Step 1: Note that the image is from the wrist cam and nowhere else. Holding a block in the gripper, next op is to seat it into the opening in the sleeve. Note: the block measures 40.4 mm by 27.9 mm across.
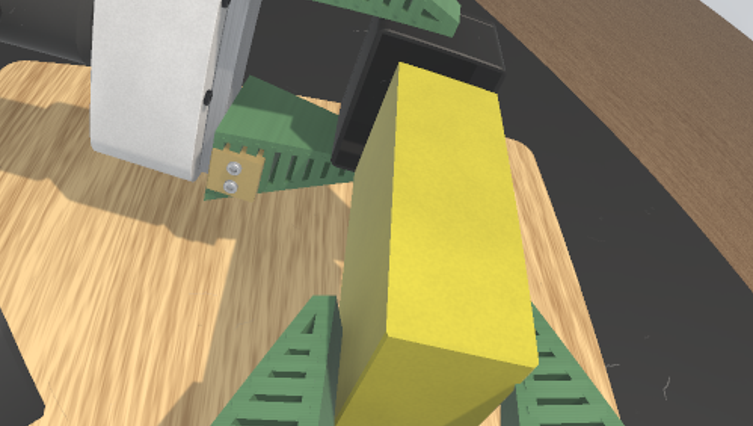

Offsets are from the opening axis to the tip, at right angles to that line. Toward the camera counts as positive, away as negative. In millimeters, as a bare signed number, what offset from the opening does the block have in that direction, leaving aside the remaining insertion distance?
-2.0
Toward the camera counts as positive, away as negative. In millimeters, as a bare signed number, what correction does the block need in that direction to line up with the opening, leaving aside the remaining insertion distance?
2.0
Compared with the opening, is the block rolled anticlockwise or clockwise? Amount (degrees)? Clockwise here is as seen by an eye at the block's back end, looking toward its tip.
0 deg
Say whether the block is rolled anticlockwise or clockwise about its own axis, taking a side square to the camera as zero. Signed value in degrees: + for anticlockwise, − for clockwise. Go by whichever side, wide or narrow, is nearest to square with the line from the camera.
-21
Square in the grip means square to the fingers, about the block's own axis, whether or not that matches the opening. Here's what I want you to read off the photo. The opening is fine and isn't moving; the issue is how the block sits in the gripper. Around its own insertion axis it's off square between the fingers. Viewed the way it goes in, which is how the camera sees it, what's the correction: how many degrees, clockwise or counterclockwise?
20 degrees counterclockwise
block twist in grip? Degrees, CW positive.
+20°
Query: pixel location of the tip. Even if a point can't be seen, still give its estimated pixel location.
[422, 133]
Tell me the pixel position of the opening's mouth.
[413, 120]
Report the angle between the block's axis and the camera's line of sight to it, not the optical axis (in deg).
36 deg
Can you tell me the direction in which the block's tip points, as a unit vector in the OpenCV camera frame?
[0.02, -0.76, 0.65]
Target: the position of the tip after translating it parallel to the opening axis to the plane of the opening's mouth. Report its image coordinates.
[422, 125]
